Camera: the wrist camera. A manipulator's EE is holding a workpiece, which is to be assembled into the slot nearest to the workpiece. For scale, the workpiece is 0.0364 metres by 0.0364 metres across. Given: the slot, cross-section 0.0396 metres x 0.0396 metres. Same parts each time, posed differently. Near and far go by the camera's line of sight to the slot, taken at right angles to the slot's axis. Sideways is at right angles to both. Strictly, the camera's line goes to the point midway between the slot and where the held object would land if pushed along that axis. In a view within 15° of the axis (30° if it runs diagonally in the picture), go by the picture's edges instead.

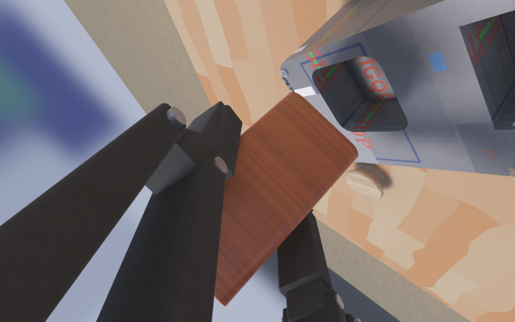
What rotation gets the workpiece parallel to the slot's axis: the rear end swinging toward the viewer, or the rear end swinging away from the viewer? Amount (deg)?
away, 2 degrees

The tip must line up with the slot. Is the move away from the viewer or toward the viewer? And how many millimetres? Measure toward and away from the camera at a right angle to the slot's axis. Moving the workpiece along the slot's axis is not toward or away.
away, 1 mm

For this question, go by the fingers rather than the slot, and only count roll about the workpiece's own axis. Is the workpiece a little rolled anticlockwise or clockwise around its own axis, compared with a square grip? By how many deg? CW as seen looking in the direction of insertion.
anticlockwise, 29 degrees

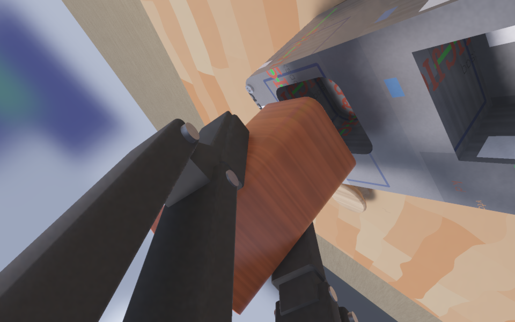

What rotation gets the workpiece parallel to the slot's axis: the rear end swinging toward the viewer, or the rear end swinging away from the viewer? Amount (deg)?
0 degrees

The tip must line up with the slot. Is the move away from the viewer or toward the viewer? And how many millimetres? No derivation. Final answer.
0 mm

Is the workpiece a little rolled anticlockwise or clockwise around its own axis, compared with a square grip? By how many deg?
0 degrees

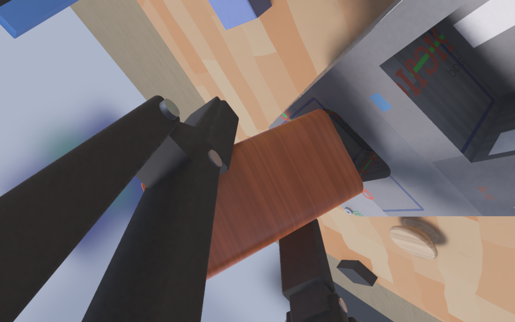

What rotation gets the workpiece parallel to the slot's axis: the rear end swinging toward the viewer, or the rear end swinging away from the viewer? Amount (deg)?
away, 5 degrees

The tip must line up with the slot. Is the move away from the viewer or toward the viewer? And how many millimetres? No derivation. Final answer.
away, 5 mm

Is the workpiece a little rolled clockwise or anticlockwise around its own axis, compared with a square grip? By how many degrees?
anticlockwise, 23 degrees

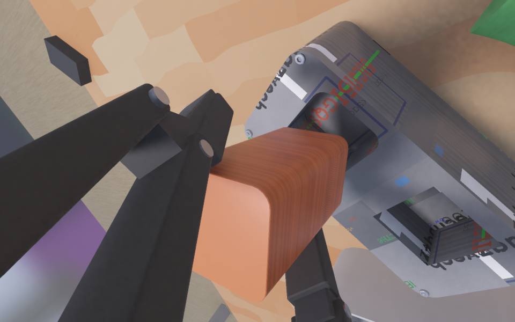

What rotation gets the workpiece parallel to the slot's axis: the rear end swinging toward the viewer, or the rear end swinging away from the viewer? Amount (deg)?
away, 18 degrees

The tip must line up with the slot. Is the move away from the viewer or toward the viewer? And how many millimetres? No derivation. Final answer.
toward, 5 mm

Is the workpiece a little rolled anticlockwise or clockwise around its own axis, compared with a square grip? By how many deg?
clockwise, 29 degrees

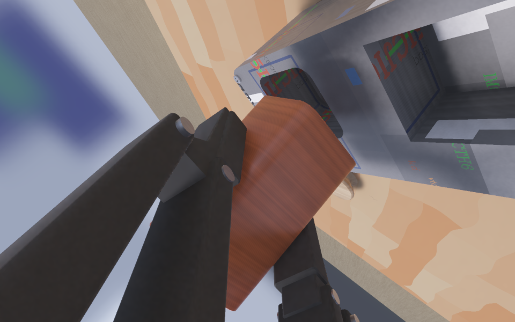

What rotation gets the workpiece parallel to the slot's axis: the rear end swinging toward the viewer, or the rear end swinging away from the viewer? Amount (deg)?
toward, 12 degrees

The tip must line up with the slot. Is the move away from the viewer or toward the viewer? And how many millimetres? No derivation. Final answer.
away, 19 mm

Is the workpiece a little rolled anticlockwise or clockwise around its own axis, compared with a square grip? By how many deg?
clockwise, 5 degrees

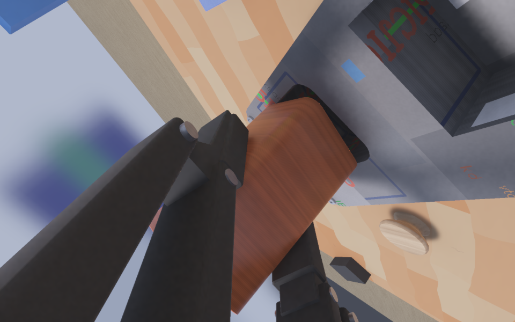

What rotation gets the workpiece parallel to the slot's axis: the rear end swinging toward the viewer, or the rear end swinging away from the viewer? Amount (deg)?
0 degrees

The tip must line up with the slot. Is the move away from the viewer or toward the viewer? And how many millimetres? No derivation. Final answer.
toward, 3 mm

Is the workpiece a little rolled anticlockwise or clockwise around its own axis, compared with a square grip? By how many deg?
anticlockwise, 2 degrees

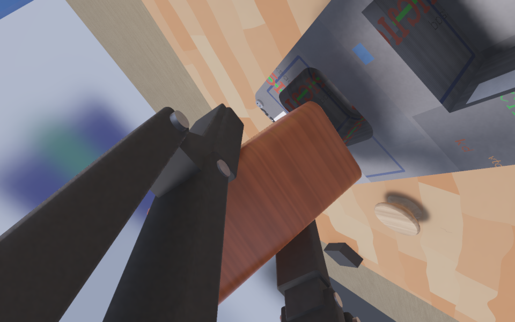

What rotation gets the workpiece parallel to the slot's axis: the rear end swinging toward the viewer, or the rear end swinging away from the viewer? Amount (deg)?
away, 2 degrees

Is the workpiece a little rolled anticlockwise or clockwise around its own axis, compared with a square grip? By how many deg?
anticlockwise, 15 degrees

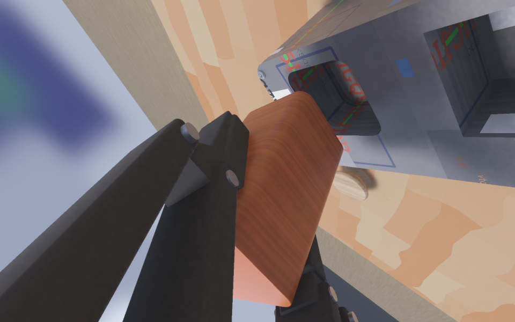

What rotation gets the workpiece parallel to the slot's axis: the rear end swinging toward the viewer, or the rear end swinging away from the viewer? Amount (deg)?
away, 21 degrees

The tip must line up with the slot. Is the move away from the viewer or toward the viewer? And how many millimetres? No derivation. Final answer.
toward, 7 mm

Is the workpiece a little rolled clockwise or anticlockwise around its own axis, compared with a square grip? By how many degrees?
0 degrees
